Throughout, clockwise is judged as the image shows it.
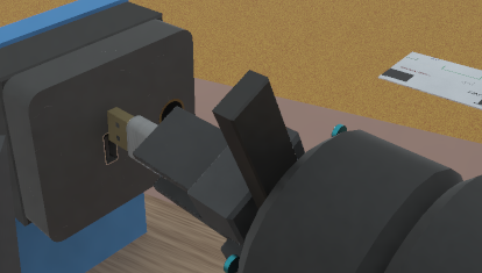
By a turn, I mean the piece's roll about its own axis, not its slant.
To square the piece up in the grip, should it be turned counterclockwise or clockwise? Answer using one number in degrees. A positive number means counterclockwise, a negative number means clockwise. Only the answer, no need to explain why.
26

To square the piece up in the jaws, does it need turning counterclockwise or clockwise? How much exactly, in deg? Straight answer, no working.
26 degrees counterclockwise
